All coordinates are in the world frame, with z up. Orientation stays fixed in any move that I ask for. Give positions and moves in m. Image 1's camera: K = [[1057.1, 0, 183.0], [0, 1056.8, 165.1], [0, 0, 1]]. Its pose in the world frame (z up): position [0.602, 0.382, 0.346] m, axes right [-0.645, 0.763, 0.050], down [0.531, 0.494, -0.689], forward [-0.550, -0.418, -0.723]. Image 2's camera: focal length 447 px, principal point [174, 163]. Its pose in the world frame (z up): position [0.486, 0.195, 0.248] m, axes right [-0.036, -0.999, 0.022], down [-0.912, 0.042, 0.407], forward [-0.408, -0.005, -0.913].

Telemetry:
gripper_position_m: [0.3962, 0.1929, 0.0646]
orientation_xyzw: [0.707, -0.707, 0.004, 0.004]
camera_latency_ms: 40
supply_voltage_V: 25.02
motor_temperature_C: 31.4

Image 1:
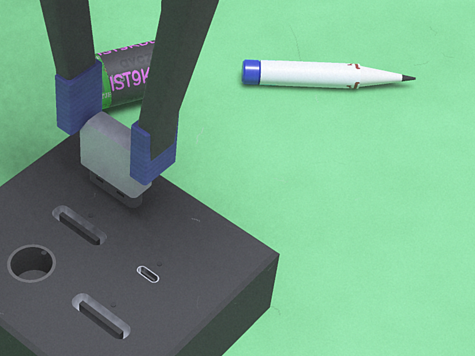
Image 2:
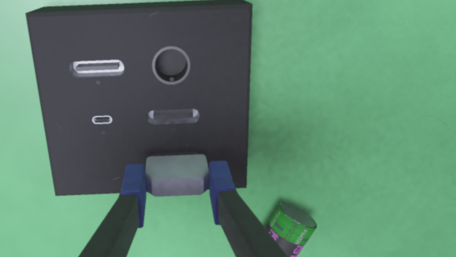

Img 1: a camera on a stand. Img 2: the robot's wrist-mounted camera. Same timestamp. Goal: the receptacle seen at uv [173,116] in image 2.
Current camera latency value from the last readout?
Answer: 40 ms
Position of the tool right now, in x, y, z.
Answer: [0.3962, 0.1929, 0.0646]
